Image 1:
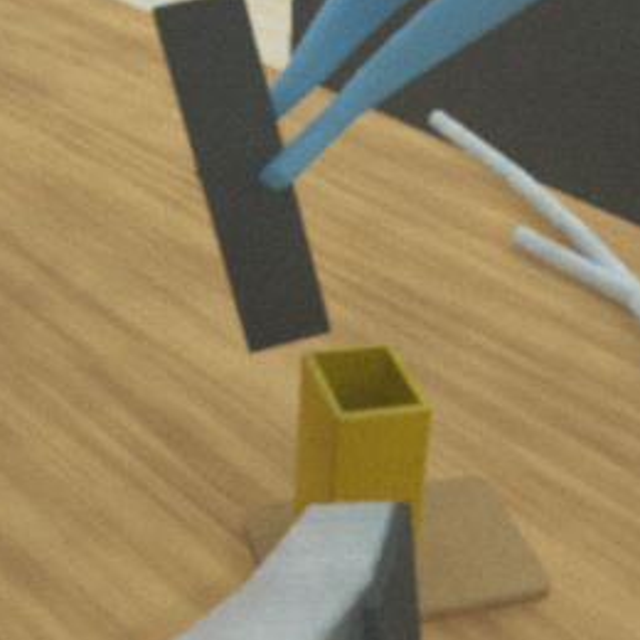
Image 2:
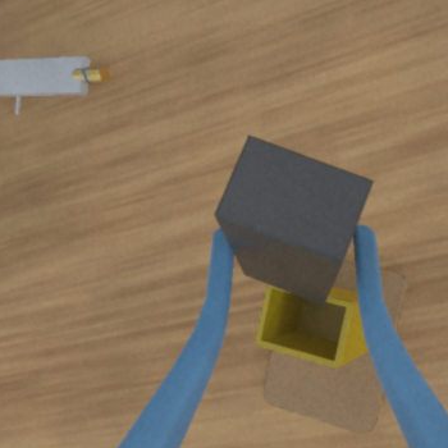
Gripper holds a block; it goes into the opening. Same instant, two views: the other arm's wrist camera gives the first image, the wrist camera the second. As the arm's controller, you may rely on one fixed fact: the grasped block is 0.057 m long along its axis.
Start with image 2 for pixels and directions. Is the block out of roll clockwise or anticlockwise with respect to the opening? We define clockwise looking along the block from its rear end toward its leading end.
Clockwise

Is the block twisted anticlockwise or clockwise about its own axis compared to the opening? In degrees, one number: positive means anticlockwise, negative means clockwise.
-7

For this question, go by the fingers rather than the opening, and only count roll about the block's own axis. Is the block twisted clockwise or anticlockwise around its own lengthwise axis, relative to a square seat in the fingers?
Clockwise

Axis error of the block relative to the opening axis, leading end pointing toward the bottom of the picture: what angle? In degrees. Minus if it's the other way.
+8

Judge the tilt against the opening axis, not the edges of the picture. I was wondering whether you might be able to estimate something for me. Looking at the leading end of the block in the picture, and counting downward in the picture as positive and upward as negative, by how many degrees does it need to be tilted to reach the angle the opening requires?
-8°

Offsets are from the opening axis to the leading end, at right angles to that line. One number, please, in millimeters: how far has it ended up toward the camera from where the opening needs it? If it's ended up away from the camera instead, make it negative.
+3.2 mm

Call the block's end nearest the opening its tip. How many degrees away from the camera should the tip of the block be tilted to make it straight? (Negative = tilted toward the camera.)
-19°

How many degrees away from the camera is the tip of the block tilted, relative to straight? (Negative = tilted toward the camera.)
19°

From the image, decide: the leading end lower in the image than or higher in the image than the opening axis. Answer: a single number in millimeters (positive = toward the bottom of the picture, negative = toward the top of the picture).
-15.8

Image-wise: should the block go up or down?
Down
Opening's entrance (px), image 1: x=365, y=378
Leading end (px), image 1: x=285, y=328
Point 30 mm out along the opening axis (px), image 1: x=376, y=231
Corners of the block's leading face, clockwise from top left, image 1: x=244, y=324, x=315, y=305, x=329, y=332, x=252, y=353
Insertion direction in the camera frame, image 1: [-0.12, 0.87, 0.48]
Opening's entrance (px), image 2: x=302, y=324
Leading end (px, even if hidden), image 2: x=294, y=264
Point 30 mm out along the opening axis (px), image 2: x=261, y=333
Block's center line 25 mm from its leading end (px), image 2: x=294, y=242
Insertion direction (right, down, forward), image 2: [0.32, 0.04, 0.95]
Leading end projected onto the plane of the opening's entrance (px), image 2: x=309, y=265
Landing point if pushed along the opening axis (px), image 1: x=282, y=390

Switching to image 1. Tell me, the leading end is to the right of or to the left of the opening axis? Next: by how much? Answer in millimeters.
14.9 mm left
